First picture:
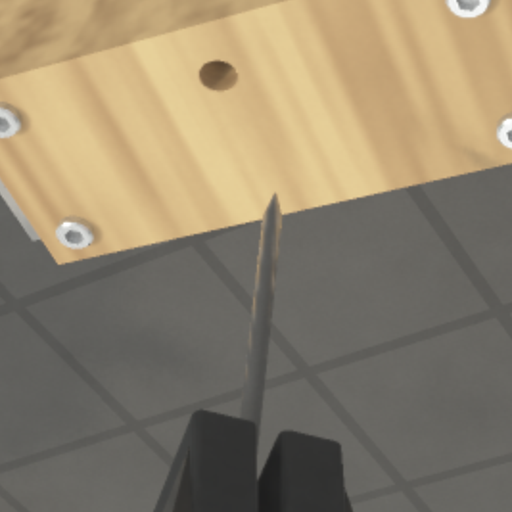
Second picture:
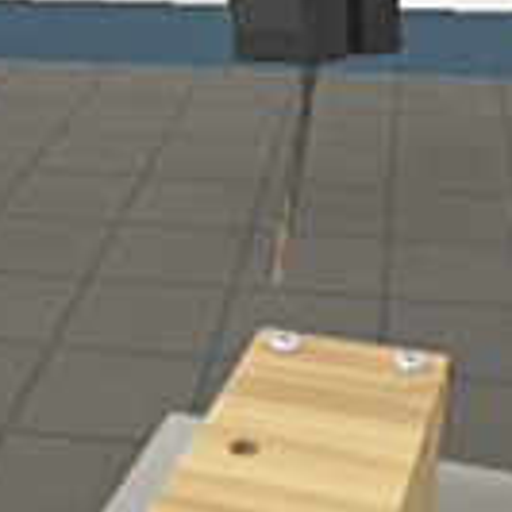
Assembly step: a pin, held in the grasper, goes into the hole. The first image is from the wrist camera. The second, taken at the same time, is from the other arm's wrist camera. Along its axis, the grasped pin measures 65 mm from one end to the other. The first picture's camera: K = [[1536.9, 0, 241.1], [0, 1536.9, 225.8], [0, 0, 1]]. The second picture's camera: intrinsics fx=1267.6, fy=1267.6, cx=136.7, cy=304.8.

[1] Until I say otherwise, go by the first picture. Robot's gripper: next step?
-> Tilt the pin's rear end 9° closer to the camera, pivoting on its leading end. Shift the pin 8.3 mm left and 3.1 mm farther from the camera. Then push it straight in.
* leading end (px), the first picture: (275, 193)
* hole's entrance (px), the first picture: (218, 76)
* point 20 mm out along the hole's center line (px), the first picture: (199, 190)
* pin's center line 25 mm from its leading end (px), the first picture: (253, 392)
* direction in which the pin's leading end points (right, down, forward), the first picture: [0.10, -0.80, 0.59]
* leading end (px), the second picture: (273, 287)
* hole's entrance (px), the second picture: (244, 447)
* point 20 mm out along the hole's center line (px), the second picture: (247, 324)
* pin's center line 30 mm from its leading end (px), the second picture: (307, 92)
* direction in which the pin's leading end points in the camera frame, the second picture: [-0.09, 0.84, 0.53]
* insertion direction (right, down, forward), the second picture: [0.02, 0.90, 0.44]
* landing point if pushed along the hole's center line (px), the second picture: (269, 418)
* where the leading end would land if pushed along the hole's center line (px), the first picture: (290, 66)
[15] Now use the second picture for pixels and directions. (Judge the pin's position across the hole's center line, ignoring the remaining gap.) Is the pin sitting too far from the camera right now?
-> Yes
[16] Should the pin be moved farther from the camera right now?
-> No
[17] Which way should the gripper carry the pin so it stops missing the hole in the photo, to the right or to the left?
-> It should carry it to the left.
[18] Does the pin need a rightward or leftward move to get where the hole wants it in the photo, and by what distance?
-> Leftward, 3.4 mm
